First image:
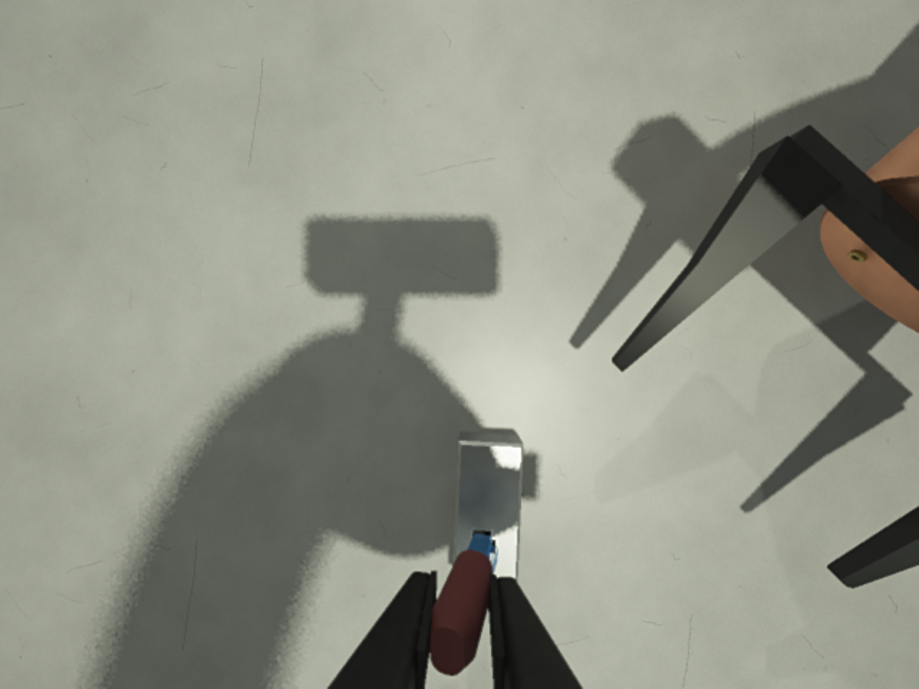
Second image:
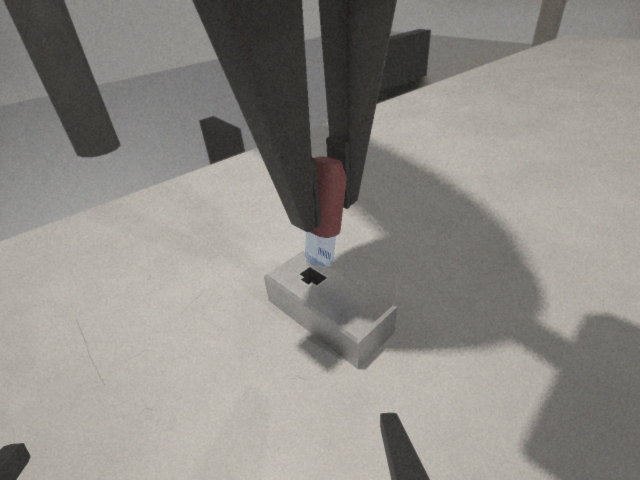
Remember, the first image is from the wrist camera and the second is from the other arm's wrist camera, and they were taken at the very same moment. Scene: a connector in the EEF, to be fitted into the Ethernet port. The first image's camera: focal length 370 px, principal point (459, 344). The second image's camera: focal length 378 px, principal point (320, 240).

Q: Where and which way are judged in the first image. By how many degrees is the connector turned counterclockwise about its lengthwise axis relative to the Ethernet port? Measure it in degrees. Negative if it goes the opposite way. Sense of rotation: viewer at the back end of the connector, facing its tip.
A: +1
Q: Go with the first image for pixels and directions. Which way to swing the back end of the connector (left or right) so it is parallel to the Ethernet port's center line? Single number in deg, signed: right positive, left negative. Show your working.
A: Tip at (482, 550)
30 mm back along its center line: (462, 607)
If it were straight, that would be at (486, 609)
The difference has a component of 23.7 px left
At about 3.57 px/mm, that's 23.7 / 3.57 = 6.6 mm
Its back end leans asin(6.6 / 30) = 13° that way, so its tip points right
=> +13
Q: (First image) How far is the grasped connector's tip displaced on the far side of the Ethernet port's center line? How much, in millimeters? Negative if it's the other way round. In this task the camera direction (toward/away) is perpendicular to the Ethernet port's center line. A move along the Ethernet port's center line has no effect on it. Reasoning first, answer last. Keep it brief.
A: The first image: tip at (482, 550), Ethernet port at (481, 545)
The second image: tip at (318, 260), Ethernet port at (313, 276)
Let g be the gap along the axis, d the offset away from the first image's camera, and s the offset to the right in the first image
s ≈ 0.5 mm
In the first image it looks 1.5 mm out along the axis: 0.47 g + 0.88 d = 1.5
In the second image it looks 6.8 mm out along the axis: 0.74 g + 0.47 d - 0.48 s = 6.8
Solving: g = 12.8 mm, d = -5.1 mm
=> -5.1
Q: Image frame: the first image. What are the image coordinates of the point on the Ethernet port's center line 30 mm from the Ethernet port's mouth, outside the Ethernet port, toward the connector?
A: (483, 596)
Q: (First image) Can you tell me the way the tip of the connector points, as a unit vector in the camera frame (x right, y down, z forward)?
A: [0.25, 0.00, 0.97]
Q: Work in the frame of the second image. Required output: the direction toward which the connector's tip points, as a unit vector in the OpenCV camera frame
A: [-0.08, 0.89, 0.45]
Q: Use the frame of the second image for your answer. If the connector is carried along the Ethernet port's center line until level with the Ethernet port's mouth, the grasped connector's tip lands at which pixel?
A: (320, 280)
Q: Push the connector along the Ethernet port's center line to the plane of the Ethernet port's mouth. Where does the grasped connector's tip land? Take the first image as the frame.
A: (481, 532)
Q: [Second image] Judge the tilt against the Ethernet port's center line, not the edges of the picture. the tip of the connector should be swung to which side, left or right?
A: right
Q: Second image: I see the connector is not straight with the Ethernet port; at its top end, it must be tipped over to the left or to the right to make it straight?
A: It must be tipped to the left.
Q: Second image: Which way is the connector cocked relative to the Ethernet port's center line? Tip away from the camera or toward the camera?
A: Toward
